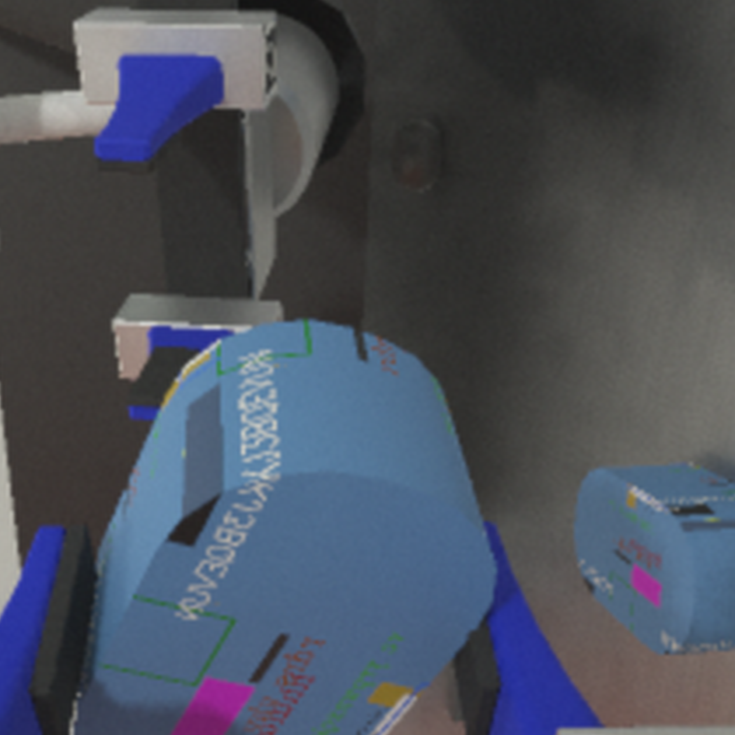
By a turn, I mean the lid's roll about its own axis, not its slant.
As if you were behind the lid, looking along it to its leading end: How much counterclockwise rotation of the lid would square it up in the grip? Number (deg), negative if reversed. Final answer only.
24
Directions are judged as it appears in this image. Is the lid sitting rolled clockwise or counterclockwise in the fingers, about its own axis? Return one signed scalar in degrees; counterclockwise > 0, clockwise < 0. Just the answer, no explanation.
-24
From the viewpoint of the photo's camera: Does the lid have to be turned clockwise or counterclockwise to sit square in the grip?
Counterclockwise
